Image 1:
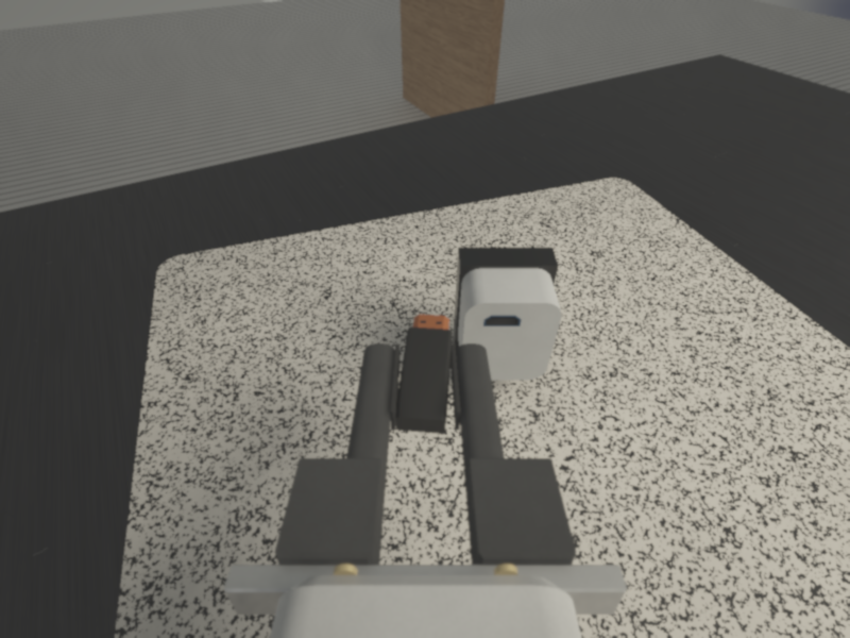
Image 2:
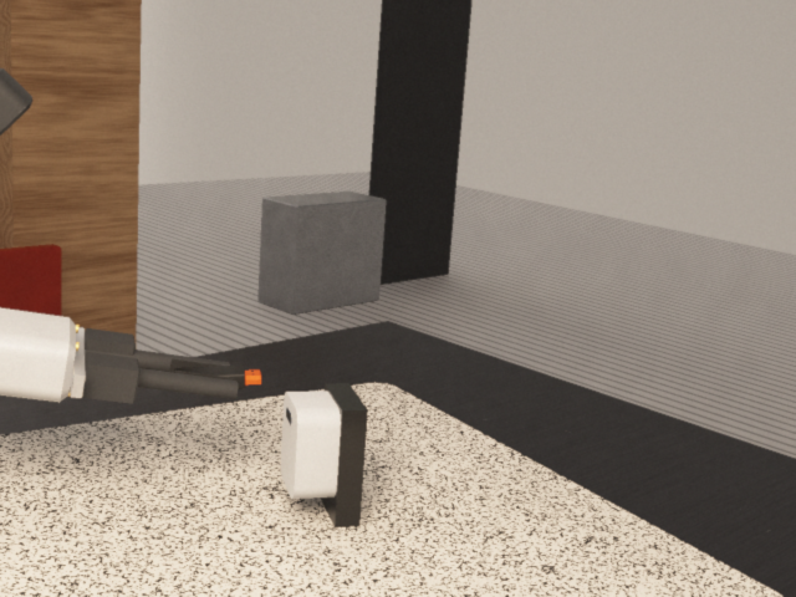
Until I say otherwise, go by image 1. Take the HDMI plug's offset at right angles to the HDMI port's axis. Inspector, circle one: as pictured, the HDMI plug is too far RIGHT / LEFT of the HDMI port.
Left

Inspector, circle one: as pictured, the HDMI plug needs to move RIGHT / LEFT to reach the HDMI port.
Right

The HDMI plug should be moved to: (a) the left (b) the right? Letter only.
b

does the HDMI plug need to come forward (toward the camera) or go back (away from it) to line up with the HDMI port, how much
back, 16.7 mm

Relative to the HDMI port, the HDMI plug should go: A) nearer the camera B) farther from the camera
B

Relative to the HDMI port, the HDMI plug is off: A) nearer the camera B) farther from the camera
A

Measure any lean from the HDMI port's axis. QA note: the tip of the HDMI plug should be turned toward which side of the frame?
Left

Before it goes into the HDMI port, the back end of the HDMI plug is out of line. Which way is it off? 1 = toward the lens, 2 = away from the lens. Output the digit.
2
